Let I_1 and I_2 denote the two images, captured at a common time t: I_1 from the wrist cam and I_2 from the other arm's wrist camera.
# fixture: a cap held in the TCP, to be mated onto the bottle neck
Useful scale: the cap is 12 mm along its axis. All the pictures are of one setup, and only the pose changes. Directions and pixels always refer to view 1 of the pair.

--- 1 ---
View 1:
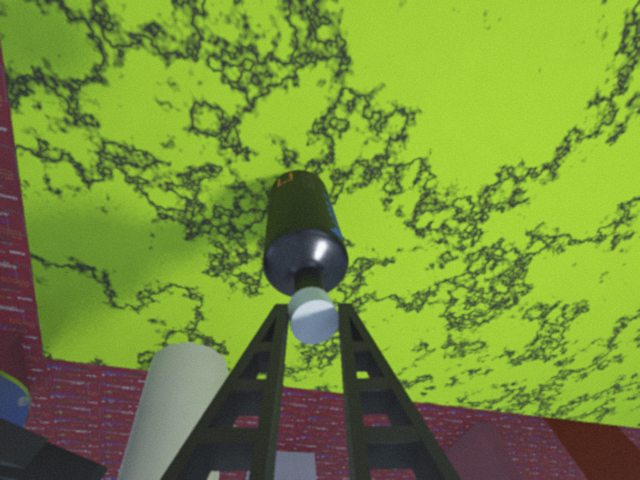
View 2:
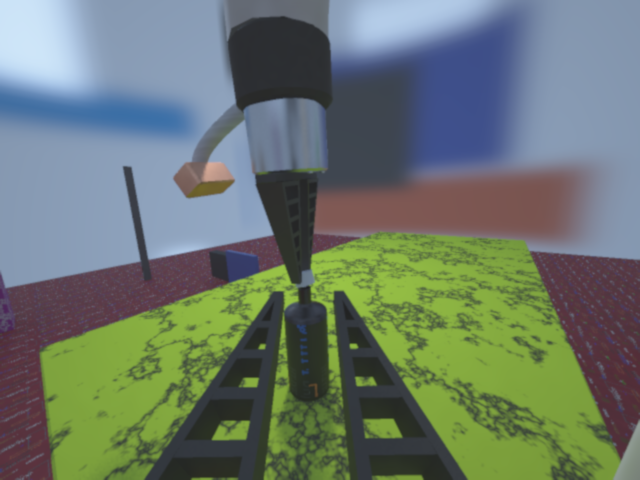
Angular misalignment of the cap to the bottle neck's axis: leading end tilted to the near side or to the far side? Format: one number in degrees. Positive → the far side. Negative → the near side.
15
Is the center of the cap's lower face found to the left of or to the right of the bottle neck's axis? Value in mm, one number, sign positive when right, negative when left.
-0.5
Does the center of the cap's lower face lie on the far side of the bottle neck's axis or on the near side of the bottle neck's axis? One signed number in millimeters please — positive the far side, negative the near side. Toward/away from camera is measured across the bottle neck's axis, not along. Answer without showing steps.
1.6
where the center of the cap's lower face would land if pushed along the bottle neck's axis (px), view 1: (309, 302)

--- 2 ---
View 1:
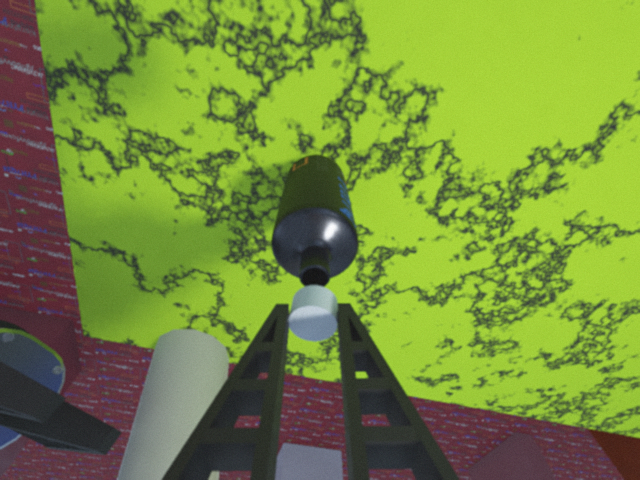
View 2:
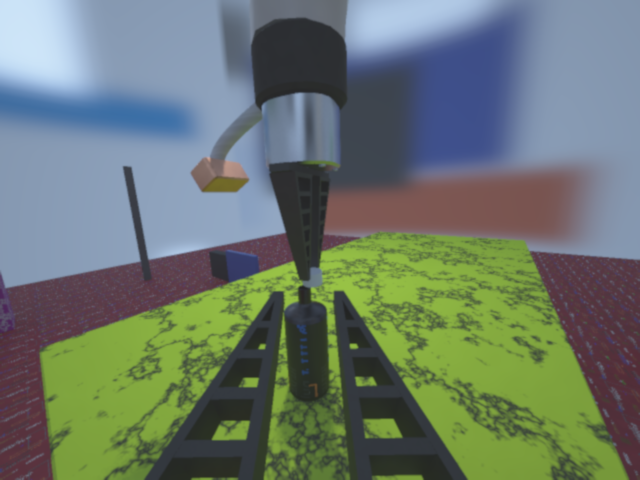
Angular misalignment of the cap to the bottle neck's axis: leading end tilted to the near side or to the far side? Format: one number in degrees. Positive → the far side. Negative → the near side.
1
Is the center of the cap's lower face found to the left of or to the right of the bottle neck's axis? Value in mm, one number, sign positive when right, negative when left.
0.2
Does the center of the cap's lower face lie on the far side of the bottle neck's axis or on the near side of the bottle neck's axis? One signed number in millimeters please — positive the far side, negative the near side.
9.1
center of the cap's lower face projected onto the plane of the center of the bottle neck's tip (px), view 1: (315, 294)
